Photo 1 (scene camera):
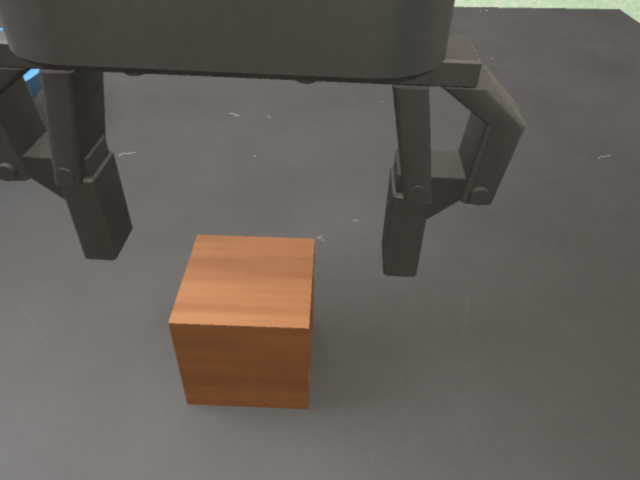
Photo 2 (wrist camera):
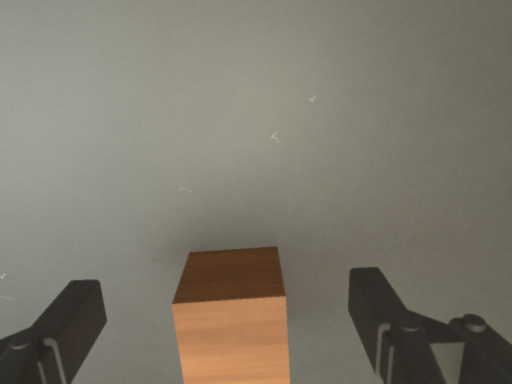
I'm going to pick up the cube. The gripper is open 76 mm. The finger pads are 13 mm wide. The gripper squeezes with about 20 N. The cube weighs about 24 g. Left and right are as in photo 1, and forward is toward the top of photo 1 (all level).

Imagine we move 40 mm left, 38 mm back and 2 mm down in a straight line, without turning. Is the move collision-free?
No
